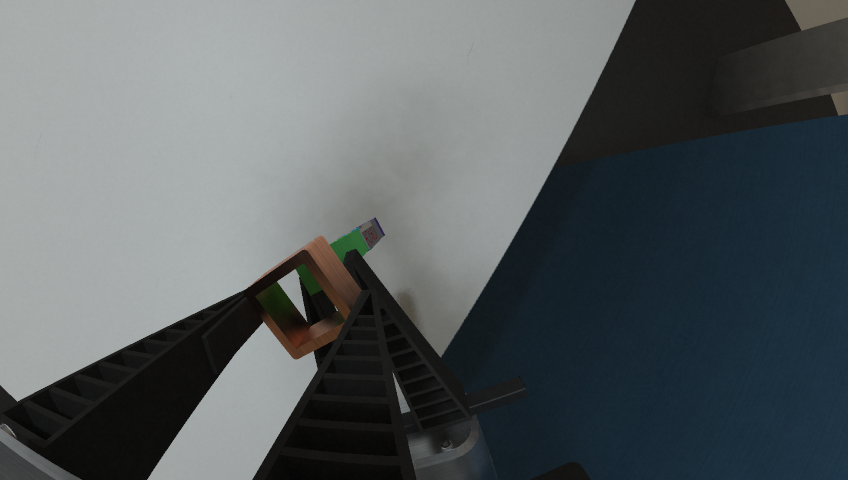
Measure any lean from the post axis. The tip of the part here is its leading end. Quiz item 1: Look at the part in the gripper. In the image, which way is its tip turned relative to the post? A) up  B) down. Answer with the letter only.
A

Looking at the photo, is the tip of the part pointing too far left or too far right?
It's pointing too far right.

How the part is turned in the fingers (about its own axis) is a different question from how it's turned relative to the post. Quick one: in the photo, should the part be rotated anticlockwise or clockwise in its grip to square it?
It should be rotated clockwise in its grip.

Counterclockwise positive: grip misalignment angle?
+29.8°

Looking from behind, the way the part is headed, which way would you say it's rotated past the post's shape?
Counterclockwise.

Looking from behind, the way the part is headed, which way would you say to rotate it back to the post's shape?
Clockwise.

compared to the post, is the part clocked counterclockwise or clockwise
counterclockwise

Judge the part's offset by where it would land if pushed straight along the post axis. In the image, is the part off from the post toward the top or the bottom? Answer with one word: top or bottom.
bottom

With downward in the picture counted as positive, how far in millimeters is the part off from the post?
+4.7 mm

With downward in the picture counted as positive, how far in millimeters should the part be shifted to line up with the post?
-4.7 mm
